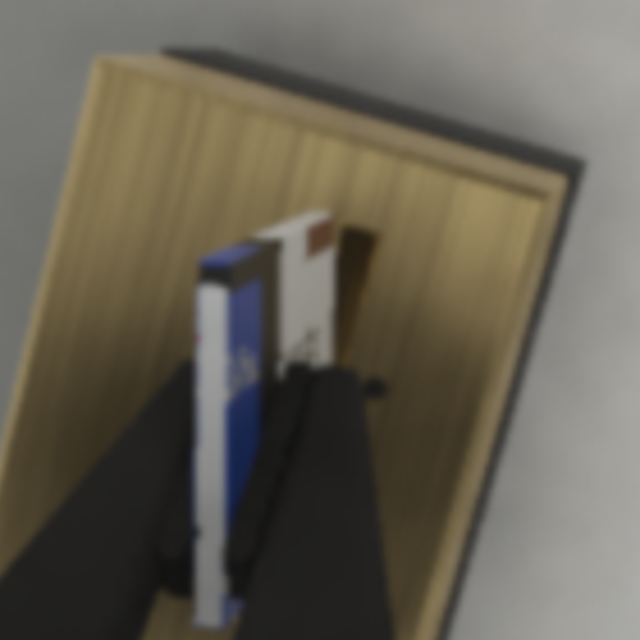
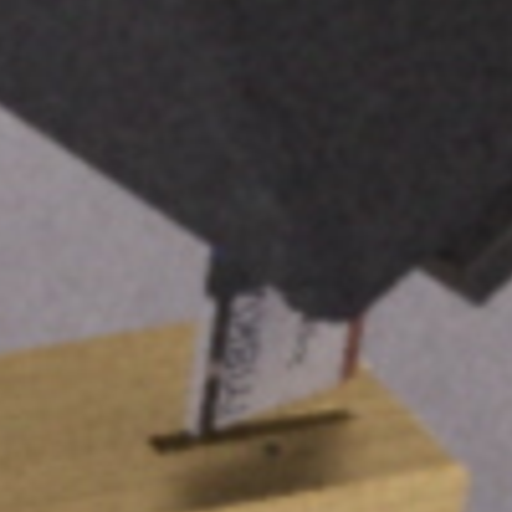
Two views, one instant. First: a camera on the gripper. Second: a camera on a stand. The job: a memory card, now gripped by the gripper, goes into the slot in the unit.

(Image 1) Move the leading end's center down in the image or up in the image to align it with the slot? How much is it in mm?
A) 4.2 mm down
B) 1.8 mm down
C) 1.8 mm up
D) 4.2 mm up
B

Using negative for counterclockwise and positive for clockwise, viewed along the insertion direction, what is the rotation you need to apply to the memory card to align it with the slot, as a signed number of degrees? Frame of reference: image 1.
+13°

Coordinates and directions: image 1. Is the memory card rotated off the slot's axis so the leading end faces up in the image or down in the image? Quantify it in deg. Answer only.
0 degrees

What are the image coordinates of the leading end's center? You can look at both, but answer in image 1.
(319, 357)

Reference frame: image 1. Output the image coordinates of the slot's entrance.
(321, 372)

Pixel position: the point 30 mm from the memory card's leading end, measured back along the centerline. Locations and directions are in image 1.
(219, 440)

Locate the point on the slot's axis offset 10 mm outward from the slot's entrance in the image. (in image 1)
(294, 395)

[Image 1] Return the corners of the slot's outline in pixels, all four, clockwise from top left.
(342, 225), (377, 236), (301, 514), (266, 504)

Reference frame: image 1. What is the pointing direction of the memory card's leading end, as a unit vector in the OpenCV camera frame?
[0.00, -0.16, 0.99]

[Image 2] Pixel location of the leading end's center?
(269, 403)

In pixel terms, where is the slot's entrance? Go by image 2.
(251, 428)

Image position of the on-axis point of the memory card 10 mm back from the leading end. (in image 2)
(281, 331)

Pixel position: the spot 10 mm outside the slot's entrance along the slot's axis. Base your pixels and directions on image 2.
(263, 357)

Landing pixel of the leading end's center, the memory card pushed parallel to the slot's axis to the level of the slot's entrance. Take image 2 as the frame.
(266, 425)

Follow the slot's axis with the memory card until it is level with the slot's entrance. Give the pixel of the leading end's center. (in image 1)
(327, 351)

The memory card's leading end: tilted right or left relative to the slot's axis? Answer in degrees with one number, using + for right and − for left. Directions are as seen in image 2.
0
